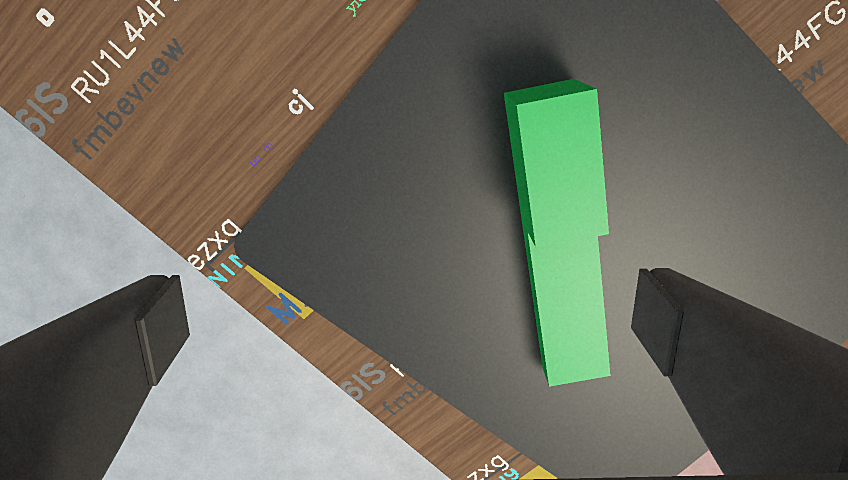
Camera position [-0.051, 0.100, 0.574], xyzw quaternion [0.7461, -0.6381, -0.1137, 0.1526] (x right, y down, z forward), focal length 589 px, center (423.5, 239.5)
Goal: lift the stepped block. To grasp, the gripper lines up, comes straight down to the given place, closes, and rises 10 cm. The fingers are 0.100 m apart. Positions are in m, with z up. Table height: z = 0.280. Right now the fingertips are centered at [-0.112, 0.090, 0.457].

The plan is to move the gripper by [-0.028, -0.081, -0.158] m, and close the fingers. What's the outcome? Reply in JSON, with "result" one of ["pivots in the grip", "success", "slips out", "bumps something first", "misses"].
{"result": "success"}
